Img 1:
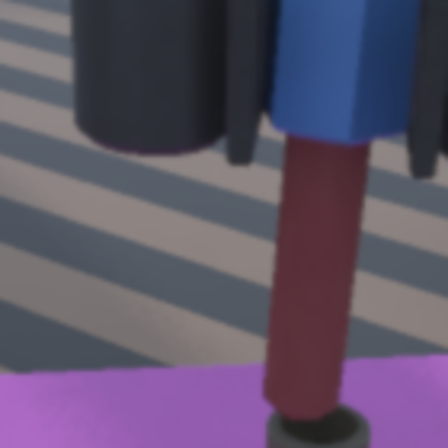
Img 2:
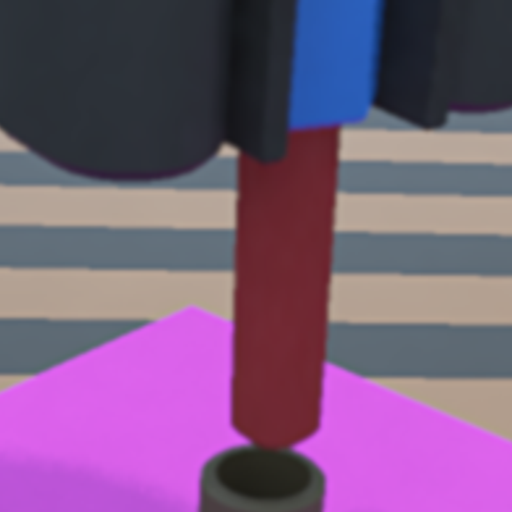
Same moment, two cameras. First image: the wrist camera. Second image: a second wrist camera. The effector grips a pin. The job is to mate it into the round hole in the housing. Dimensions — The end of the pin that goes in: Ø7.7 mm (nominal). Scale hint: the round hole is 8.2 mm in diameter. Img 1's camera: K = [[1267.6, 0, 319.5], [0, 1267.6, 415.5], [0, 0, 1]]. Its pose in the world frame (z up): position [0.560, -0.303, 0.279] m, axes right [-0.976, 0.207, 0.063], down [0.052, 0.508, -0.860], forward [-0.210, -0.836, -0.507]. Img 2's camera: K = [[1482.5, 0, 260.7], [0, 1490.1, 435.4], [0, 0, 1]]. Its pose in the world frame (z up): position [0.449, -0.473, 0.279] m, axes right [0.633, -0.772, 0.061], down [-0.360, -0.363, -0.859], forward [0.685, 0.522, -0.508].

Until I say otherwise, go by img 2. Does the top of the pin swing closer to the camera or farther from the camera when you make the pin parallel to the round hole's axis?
Farther

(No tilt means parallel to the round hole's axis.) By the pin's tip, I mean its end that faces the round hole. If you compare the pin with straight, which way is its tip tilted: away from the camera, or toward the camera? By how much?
Away from the camera, 2 degrees

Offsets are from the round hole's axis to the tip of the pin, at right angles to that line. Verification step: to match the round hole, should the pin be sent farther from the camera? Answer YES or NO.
NO

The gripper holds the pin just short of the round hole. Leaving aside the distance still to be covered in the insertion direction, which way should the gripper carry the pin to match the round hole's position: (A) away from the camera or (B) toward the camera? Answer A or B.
B
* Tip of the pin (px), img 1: (299, 405)
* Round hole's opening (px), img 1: (319, 423)
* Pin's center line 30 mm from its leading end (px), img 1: (332, 108)
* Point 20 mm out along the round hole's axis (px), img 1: (332, 238)
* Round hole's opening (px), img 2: (263, 473)
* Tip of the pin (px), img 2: (274, 432)
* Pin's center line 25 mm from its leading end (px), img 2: (288, 149)
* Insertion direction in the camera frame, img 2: [-0.06, 0.86, 0.51]
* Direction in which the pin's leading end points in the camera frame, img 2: [-0.04, 0.84, 0.54]
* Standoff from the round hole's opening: 3 mm
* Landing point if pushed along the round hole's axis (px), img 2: (272, 459)
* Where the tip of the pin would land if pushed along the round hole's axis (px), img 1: (298, 428)

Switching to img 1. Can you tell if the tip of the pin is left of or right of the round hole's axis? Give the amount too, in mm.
Left, 2 mm
